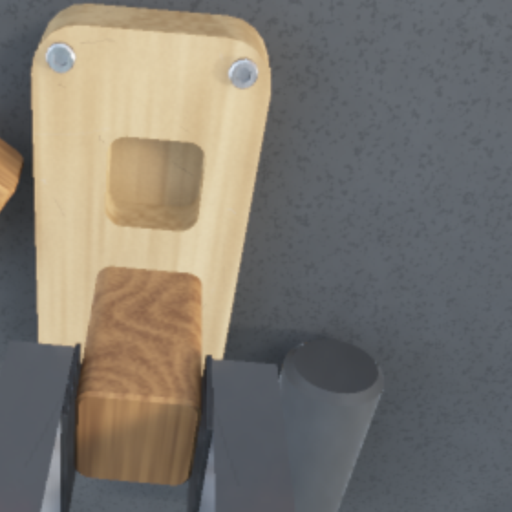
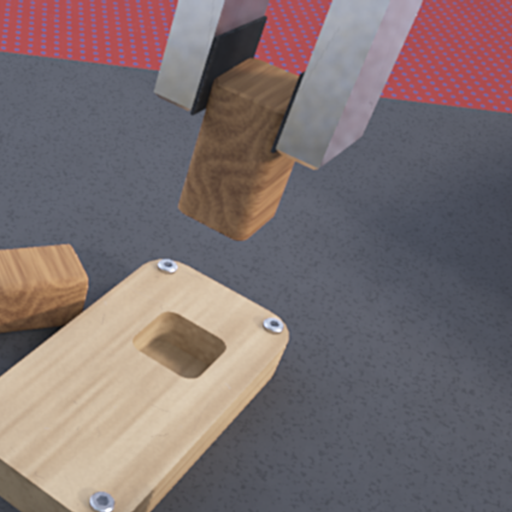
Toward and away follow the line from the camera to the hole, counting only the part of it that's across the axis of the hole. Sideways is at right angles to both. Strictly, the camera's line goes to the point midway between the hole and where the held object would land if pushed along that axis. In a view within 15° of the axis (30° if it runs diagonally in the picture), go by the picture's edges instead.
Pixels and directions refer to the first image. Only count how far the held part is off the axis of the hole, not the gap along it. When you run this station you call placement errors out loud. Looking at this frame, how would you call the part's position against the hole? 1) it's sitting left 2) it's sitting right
2
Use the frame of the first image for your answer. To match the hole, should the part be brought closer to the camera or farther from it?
Closer
